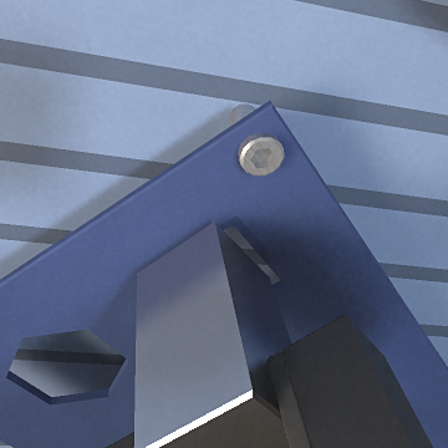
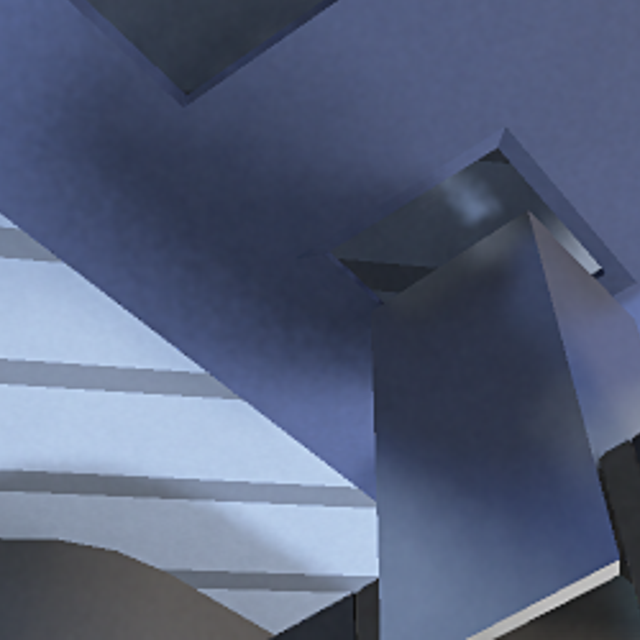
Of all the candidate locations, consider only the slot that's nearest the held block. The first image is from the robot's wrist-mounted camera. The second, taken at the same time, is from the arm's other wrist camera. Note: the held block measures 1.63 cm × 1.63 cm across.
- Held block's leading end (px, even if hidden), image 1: (204, 273)
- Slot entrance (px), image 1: (218, 282)
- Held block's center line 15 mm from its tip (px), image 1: (216, 348)
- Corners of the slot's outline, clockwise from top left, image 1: (150, 278), (233, 227), (284, 286), (206, 329)
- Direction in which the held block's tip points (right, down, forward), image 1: [-0.09, -0.49, 0.87]
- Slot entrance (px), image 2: (470, 271)
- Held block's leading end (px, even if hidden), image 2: (504, 311)
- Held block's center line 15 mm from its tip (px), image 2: (535, 465)
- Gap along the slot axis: 1 mm
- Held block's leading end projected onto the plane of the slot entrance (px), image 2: (502, 300)
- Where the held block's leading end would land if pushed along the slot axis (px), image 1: (203, 268)

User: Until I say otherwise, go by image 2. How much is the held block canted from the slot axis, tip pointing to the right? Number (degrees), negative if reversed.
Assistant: 0.0

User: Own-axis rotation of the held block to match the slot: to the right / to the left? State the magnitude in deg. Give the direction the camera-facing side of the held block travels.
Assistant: 2.6° right

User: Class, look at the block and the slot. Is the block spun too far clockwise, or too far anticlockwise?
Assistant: anticlockwise

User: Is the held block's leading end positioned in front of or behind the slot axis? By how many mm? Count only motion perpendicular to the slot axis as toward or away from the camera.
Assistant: 4 mm behind

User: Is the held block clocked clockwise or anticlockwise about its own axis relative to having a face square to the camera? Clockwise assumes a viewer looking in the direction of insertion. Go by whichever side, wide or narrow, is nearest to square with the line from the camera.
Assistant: Anticlockwise

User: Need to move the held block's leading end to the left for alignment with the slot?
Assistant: Yes

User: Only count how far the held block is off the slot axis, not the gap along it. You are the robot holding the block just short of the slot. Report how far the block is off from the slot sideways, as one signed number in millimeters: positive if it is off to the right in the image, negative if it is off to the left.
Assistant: +2 mm
